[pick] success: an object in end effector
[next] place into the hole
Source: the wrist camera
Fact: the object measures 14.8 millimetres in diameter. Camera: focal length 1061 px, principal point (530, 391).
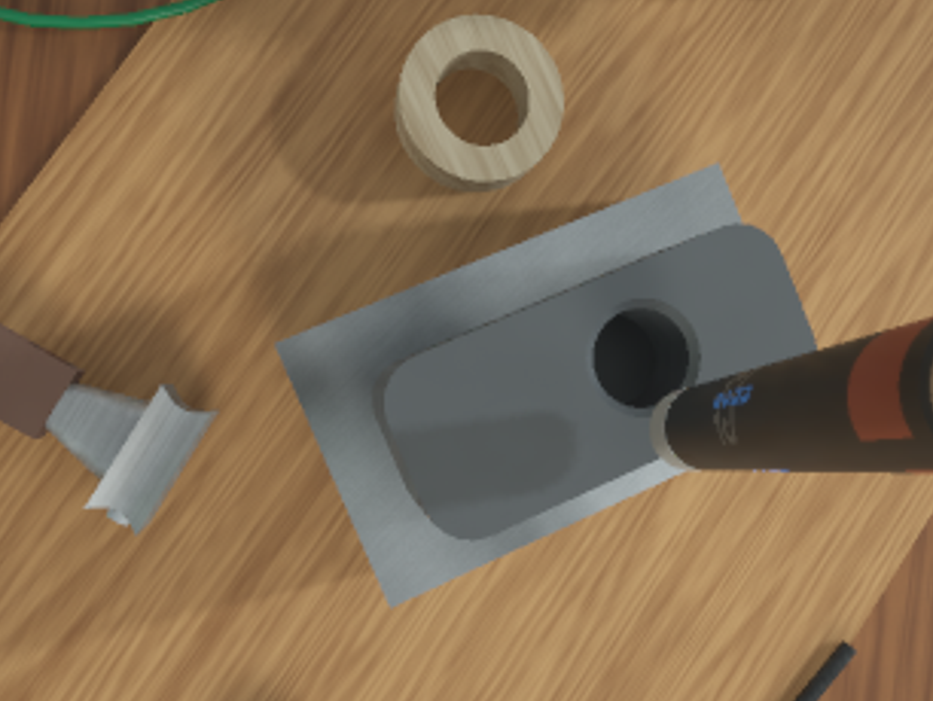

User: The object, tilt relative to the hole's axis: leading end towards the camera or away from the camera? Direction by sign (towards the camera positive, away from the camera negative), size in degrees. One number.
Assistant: -5.5

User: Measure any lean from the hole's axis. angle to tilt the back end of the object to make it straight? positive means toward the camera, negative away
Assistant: -5.5°

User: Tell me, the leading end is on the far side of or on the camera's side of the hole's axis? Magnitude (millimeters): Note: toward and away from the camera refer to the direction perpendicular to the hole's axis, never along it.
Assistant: far side, 5.3 mm

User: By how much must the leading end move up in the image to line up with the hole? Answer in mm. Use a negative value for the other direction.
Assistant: 13.2

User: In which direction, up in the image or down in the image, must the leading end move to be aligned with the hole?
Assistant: up

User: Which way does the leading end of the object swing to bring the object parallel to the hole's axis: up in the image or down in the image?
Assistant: up

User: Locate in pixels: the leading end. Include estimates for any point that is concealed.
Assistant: (687, 429)

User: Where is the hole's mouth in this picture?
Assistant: (644, 357)

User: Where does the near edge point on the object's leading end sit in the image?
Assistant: (653, 429)

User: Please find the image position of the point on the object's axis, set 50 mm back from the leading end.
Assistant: (780, 417)

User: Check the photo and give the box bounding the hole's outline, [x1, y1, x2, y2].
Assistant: [595, 307, 692, 408]

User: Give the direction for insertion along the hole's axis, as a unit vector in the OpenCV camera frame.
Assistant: [-0.20, -0.01, 0.98]

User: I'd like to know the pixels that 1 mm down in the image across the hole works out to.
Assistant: 5.2

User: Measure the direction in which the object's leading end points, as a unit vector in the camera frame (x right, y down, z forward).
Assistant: [-0.11, 0.07, 0.99]

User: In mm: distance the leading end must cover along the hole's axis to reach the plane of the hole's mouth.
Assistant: 11.1 mm

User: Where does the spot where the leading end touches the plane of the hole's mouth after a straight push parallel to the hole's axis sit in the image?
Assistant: (668, 427)
